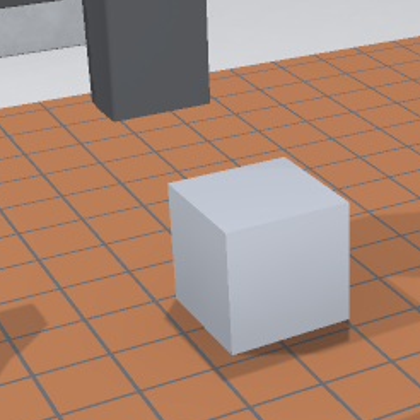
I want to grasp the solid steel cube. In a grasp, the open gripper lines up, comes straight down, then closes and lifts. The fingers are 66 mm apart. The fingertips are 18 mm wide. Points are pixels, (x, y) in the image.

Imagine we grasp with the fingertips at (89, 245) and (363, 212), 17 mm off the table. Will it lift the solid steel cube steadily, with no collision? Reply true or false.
true
